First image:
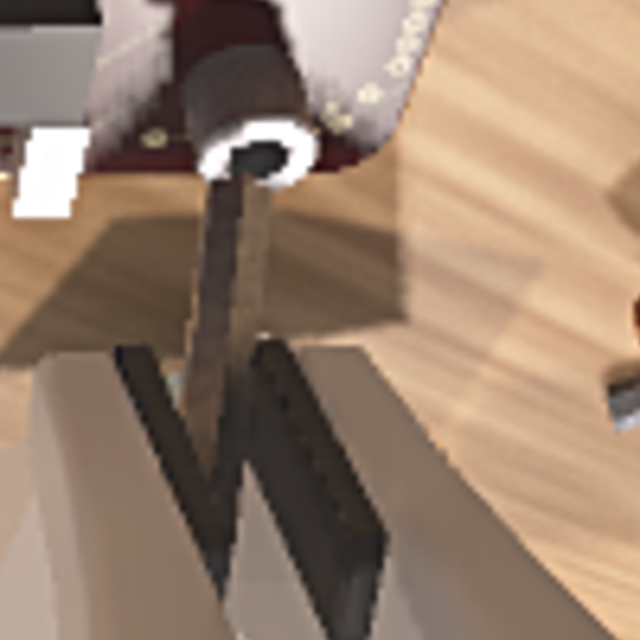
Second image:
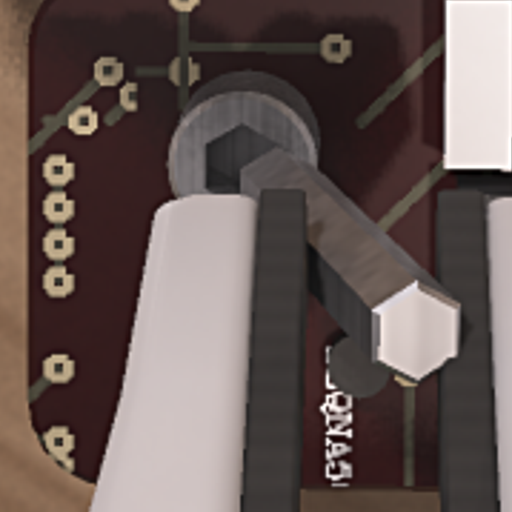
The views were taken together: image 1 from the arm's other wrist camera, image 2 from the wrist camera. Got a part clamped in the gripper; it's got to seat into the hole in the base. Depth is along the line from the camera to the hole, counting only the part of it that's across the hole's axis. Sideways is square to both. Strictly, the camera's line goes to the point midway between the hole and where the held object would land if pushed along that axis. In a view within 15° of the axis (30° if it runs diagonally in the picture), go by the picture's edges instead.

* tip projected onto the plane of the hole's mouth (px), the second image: [278, 175]
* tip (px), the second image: [276, 187]

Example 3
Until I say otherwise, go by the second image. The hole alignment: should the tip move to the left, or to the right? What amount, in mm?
2 mm left

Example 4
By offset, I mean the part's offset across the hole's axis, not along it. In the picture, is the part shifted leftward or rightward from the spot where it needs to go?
It's shifted rightward.
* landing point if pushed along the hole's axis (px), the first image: [231, 156]
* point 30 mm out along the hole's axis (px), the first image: [336, 521]
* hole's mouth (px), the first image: [258, 160]

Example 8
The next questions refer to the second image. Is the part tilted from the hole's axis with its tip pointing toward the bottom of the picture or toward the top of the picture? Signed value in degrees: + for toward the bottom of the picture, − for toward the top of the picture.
0

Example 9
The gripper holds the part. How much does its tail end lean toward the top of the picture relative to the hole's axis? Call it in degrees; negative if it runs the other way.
0

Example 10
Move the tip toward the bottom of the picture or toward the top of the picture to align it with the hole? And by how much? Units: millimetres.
0 mm
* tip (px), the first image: [239, 192]
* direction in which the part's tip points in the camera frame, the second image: [-0.23, -0.07, 0.97]
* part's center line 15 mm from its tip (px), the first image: [220, 363]
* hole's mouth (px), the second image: [242, 166]
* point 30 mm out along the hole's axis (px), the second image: [211, 303]

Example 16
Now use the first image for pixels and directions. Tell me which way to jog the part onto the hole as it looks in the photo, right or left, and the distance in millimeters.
Right, 2 millimeters
